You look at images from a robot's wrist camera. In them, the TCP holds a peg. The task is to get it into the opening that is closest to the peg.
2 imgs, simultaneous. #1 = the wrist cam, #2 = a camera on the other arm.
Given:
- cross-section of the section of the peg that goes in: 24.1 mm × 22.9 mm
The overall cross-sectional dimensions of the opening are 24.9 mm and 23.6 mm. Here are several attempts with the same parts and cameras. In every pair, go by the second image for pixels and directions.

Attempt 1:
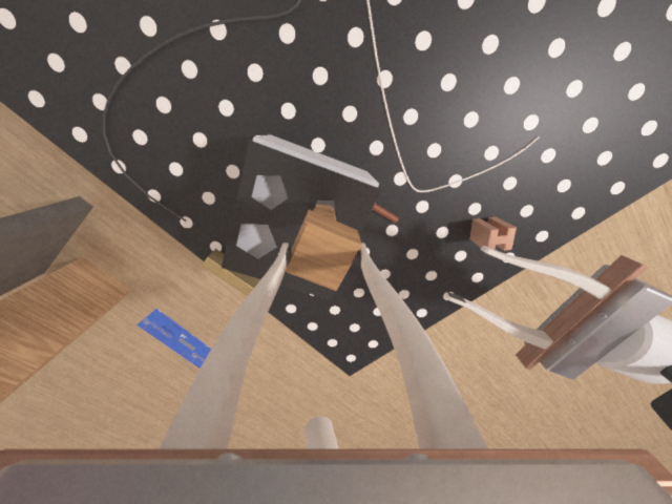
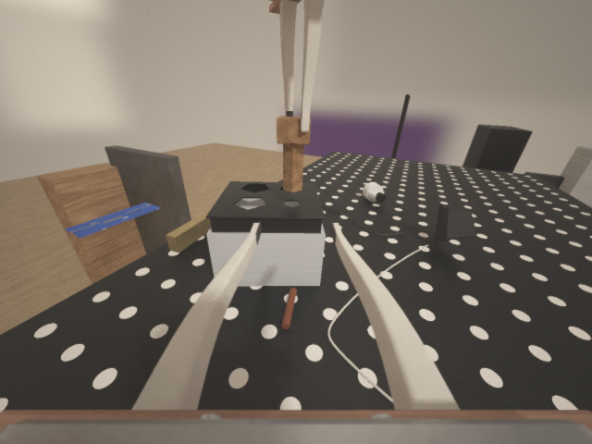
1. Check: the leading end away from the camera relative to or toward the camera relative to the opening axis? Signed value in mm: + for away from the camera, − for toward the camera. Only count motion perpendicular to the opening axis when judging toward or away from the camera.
1.9
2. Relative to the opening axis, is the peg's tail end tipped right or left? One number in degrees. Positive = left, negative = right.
0
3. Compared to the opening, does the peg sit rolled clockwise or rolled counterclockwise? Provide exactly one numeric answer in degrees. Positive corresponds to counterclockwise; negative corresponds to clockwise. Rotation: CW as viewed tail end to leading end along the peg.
-4
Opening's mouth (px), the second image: (291, 202)
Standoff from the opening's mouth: 17.3 mm

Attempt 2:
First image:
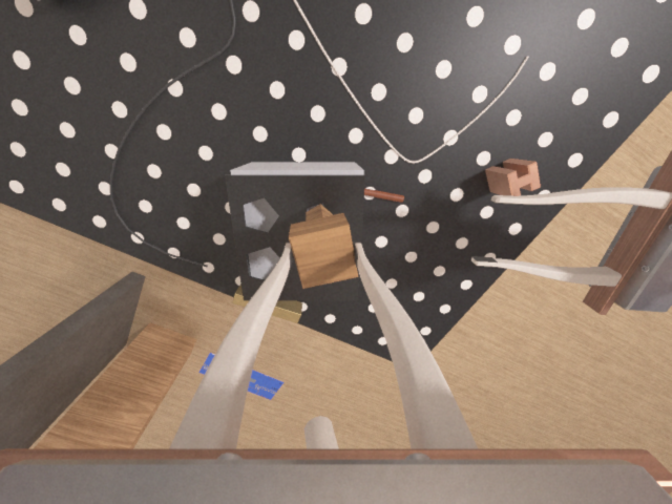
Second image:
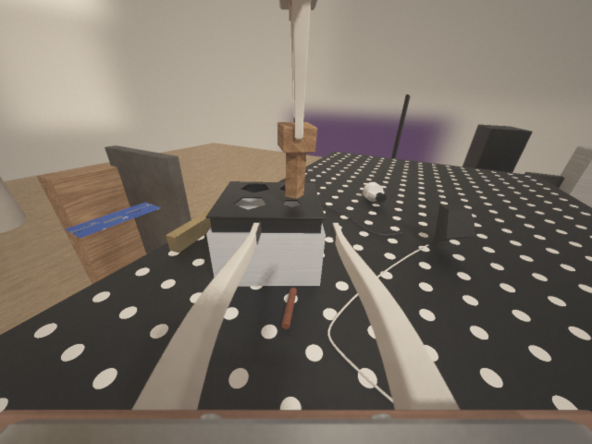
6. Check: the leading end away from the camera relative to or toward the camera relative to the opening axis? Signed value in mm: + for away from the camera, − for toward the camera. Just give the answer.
-0.6
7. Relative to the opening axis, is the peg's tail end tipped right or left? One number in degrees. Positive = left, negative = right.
0
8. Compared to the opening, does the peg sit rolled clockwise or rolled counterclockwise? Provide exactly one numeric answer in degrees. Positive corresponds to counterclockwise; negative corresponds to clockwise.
12
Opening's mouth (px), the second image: (291, 202)
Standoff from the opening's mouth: 11.0 mm

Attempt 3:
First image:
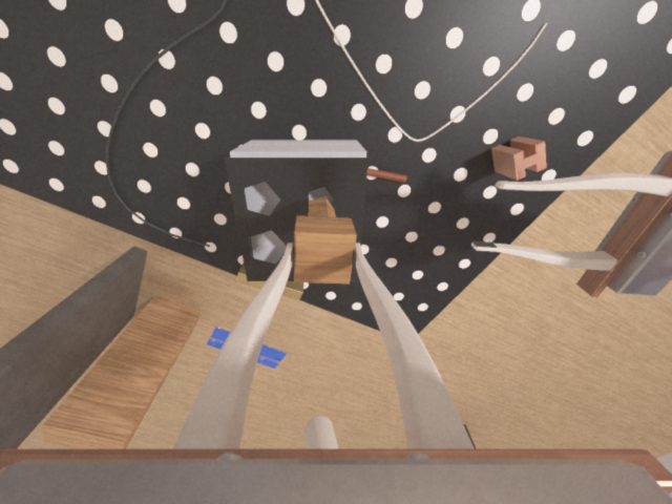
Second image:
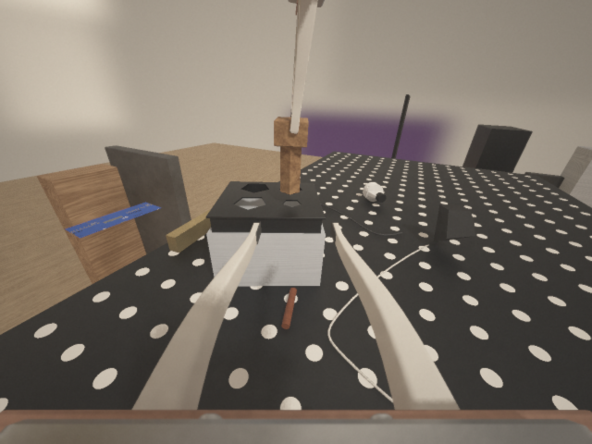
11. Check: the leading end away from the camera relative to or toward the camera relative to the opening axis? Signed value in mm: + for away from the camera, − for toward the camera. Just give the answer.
-0.3
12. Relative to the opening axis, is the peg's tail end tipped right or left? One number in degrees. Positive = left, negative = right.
0
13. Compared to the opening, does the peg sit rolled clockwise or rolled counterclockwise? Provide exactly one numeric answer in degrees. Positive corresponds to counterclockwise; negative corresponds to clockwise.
-4
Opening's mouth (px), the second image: (291, 202)
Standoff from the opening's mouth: 16.0 mm

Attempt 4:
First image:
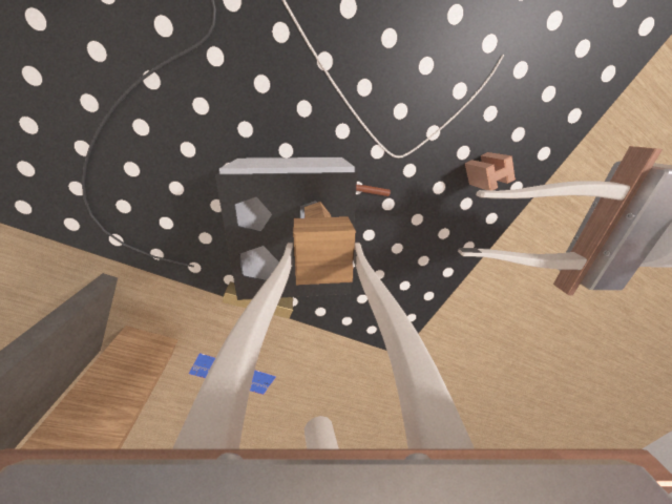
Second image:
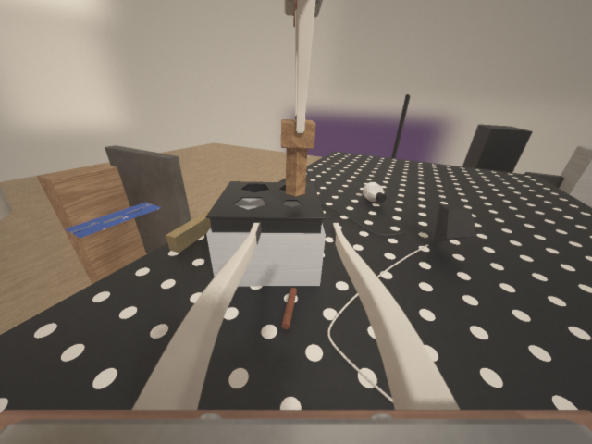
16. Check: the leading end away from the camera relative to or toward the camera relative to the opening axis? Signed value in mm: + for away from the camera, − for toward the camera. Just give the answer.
-3.1
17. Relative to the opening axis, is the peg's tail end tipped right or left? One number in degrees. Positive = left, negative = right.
0
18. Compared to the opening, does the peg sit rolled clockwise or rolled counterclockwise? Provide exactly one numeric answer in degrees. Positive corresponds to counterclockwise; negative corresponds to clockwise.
0
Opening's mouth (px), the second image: (291, 202)
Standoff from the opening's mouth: 14.3 mm
